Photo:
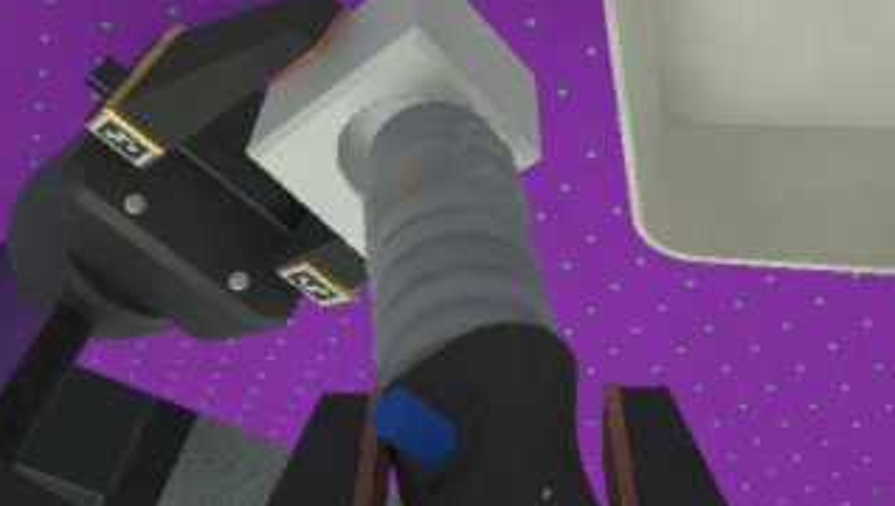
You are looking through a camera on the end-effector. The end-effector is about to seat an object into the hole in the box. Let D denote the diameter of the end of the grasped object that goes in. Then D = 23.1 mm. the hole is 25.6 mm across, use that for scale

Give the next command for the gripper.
Swing the object's rear end 8° to the left, pivoting on its tip. Shift the object 4.9 mm to the left and 5.6 mm further from the camera. Then push it straight in.
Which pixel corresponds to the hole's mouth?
(405, 156)
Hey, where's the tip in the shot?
(432, 152)
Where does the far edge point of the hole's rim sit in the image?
(400, 210)
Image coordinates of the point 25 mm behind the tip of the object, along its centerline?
(448, 242)
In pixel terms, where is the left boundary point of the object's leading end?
(371, 151)
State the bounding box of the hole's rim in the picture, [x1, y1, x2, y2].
[337, 98, 473, 210]
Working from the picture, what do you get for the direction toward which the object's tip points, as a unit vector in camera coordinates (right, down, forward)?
[-0.15, -0.54, 0.83]
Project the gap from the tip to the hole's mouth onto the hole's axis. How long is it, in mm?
6.1 mm
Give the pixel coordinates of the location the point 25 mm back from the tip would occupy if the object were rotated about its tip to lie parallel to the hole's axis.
(425, 240)
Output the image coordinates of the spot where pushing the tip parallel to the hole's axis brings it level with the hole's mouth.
(434, 134)
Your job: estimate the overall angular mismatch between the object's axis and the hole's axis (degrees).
8
